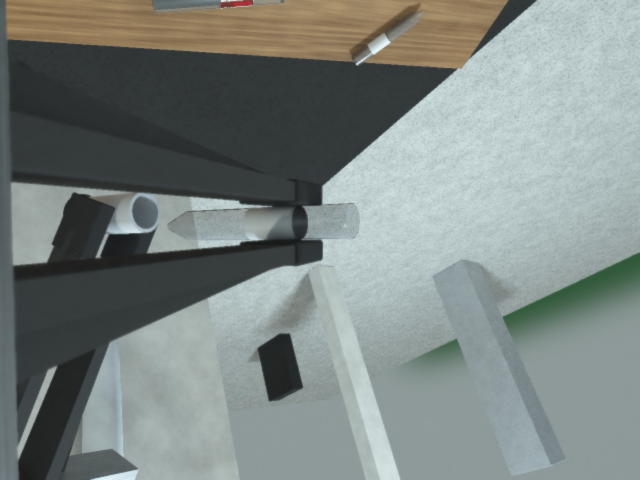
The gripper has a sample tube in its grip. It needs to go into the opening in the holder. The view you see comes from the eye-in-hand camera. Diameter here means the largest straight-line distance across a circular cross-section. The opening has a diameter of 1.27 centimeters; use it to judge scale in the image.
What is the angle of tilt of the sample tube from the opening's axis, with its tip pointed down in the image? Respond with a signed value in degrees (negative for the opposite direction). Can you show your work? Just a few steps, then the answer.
Tip at (169, 226)
50 mm back along its center line: (290, 222)
If it were straight, that would be at (290, 220)
The difference has a component of 2.4 px down in the image
At about 3.2 px/mm, that's 2.4 / 3.2 = 0.7 mm
Its tail end leans asin(0.7 / 50) = 1° that way, so its tip points up in the image
Answer: -1
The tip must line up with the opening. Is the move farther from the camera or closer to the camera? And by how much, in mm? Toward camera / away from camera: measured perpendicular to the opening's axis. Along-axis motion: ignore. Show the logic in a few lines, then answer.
Tip at (169, 226), opening at (145, 212)
Gap along the axis ≈ 14.5 mm
Pushed straight in, it lands at (140, 227)
Its miss has a component of 6.4 px closer to the camera
Scale that way ≈ 2.05 px/mm
Offset = 6.4 / 2.05 = 3.1 mm
Answer: 3.1 mm farther
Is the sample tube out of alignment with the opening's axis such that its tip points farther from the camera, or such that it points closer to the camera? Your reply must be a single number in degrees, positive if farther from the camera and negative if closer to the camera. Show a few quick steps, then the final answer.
Tip at (169, 226)
50 mm back along its center line: (290, 222)
If it were straight, that would be at (290, 220)
The difference has a component of 0.1 px farther from the camera
At about 1.62 px/mm, that's 0.1 / 1.62 = 0.1 mm
Its tail end leans asin(0.1 / 50) = 0° that way
Answer: 0
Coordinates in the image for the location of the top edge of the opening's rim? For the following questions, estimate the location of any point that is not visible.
(144, 195)
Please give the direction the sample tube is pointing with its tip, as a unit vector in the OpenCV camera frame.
[-0.89, 0.01, 0.45]
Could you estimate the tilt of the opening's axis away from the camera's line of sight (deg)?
44
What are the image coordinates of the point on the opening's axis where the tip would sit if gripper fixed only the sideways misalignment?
(174, 210)
